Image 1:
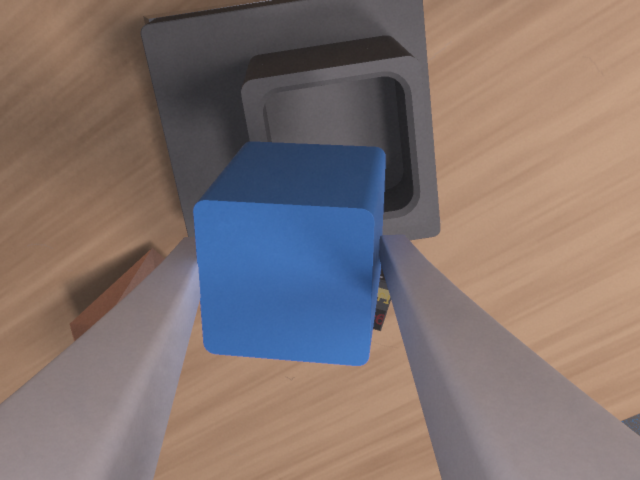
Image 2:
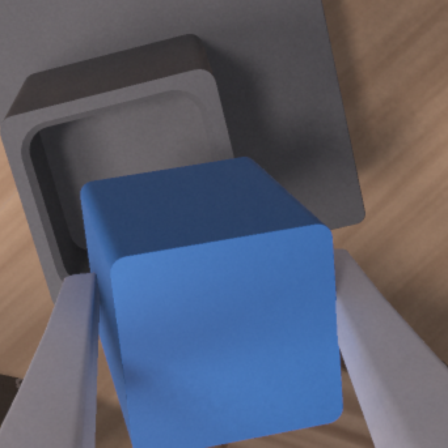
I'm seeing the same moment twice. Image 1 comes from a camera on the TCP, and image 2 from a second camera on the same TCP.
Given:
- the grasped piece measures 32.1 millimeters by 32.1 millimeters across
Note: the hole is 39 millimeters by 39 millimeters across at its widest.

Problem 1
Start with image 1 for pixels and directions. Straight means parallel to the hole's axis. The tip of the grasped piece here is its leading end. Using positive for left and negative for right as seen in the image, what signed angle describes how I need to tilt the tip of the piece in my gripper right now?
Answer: 11°
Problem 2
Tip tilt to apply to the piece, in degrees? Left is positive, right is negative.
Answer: +11°
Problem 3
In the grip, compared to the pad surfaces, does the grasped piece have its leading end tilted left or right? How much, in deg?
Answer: right, 10°
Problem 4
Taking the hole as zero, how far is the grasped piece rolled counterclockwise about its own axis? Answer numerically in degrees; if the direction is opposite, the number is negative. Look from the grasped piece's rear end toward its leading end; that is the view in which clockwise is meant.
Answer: -8
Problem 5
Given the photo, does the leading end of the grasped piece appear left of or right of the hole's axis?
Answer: left
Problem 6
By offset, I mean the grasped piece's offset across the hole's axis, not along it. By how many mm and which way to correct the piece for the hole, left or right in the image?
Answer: 9 mm right
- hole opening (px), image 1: (340,155)
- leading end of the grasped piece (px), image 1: (312,211)
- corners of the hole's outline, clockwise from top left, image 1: (259,96), (403,74), (416,209), (282,229)
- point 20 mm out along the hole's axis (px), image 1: (346,177)
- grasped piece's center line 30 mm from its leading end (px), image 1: (289,270)
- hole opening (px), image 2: (130,195)
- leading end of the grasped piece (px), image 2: (177,252)
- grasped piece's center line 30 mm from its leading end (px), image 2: (219,323)
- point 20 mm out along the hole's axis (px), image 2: (129,229)
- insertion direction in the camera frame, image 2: [0.03, -0.28, 0.96]
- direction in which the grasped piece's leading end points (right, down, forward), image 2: [-0.15, -0.24, 0.96]
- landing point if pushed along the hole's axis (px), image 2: (170,182)
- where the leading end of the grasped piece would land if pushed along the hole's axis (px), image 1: (307,162)
